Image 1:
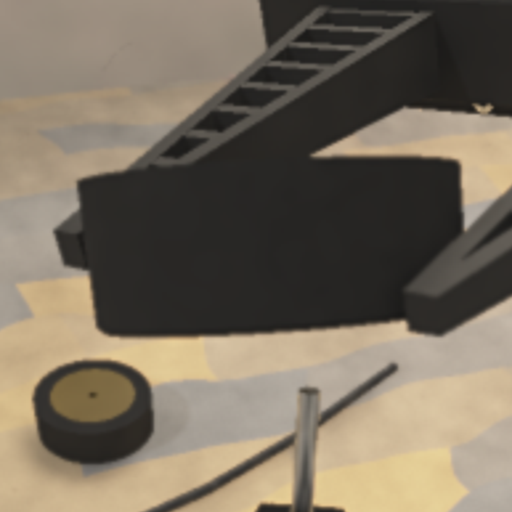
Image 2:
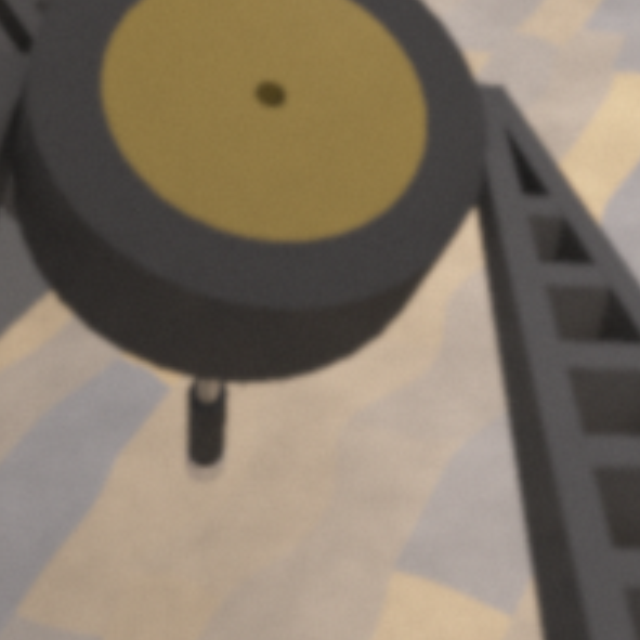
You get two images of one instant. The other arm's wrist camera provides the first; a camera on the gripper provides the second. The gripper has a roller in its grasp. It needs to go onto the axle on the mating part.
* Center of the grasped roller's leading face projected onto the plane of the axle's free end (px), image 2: [231, 227]
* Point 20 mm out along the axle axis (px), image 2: [214, 158]

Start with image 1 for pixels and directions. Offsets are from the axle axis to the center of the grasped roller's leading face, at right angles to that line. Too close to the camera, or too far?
Too close.

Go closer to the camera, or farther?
Farther.
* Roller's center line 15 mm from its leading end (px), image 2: [263, 112]
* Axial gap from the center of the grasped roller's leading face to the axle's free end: 10 mm
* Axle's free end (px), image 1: [309, 388]

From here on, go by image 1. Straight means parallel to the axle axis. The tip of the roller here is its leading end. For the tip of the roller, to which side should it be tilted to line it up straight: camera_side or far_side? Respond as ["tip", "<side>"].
["tip", "far_side"]

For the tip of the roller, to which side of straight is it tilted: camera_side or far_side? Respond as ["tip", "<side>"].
["tip", "camera_side"]
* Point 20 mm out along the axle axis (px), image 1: [319, 239]
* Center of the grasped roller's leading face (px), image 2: [233, 185]
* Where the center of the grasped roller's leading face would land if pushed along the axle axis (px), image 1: [283, 389]

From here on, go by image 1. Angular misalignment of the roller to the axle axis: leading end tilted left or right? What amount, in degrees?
Right, 9°

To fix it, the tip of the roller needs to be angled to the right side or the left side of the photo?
It needs to be angled to the left side.
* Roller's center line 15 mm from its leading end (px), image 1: [276, 200]

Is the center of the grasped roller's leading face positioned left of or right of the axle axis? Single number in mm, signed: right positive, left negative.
-4
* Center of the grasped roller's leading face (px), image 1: [287, 318]
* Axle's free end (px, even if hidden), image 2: [211, 251]
